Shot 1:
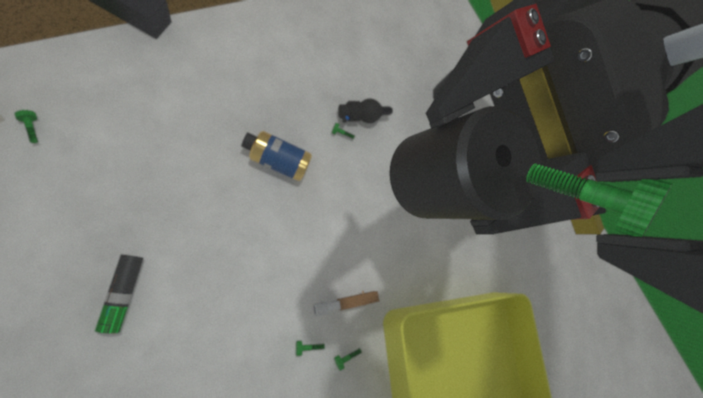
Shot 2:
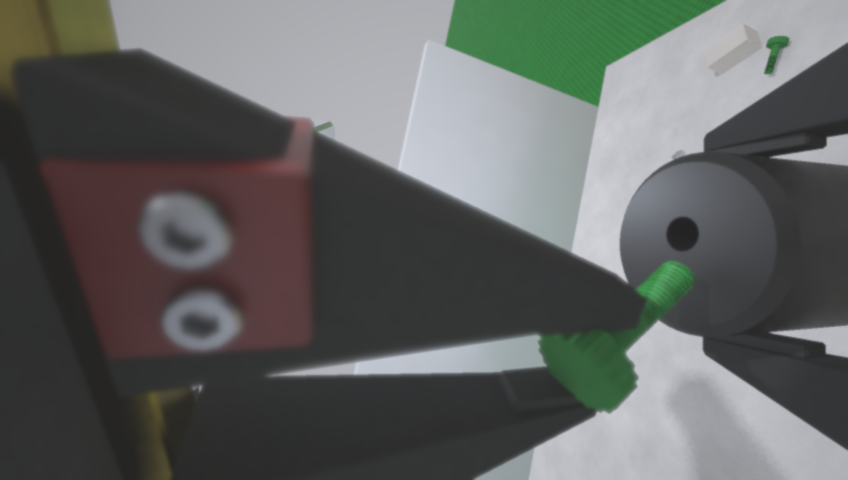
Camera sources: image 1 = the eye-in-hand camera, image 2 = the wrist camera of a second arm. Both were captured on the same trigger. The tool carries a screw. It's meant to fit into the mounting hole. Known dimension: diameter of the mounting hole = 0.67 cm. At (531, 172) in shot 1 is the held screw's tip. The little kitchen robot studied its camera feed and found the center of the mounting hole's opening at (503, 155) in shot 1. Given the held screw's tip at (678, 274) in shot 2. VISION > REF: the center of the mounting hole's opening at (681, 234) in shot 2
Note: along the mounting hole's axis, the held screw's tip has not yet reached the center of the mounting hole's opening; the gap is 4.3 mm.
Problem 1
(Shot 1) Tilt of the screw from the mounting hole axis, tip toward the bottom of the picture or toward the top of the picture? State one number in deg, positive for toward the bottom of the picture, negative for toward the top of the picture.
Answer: -27
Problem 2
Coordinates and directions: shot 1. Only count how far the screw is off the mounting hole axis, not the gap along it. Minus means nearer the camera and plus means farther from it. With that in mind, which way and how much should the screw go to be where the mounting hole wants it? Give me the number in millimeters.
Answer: -5 mm
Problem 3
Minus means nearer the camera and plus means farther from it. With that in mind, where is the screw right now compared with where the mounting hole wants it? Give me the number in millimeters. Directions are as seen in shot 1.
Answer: +5 mm
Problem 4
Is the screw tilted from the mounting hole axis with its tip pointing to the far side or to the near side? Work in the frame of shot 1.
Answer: near side
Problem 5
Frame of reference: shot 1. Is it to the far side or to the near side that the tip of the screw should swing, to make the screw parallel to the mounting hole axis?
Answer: far side
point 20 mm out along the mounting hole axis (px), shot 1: (573, 142)
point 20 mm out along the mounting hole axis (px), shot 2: (595, 232)
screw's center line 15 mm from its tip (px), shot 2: (627, 322)
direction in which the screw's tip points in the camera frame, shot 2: [0.79, -0.50, 0.35]
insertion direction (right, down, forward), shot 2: [0.96, 0.01, 0.29]
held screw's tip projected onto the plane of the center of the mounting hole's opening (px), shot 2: (696, 274)
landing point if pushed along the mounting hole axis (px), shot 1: (518, 174)
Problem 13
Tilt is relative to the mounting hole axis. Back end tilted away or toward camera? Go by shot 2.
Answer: toward
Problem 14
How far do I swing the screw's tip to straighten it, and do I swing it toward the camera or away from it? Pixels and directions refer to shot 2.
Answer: 5°, toward the camera
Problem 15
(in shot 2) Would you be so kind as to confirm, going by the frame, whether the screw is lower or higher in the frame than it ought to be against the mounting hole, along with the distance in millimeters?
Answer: Lower, 8 mm
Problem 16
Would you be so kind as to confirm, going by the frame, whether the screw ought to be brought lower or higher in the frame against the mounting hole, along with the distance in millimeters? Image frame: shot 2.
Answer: Higher, 8 mm
